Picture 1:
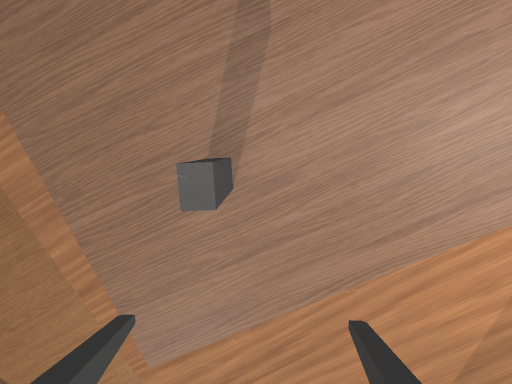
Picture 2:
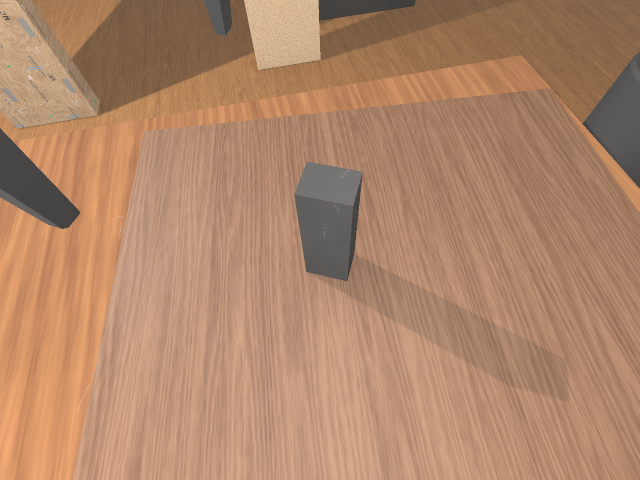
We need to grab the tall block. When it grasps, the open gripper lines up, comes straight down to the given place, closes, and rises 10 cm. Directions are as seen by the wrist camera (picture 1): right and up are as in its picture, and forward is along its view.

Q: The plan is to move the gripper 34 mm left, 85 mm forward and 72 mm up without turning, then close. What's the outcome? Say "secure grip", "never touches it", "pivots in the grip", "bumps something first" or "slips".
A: secure grip

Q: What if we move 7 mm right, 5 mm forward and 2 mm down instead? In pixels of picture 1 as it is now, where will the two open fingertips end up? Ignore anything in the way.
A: (156, 318) and (361, 323)

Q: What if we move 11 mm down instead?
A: (135, 343) and (348, 350)

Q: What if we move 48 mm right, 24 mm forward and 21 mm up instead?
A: (250, 255) and (427, 258)

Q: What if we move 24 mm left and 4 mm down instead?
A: (79, 327) and (290, 333)

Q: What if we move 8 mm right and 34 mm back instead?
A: (110, 373) and (418, 383)

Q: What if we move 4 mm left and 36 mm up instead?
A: (126, 234) and (339, 237)

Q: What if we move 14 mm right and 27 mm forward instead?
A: (185, 294) and (357, 297)
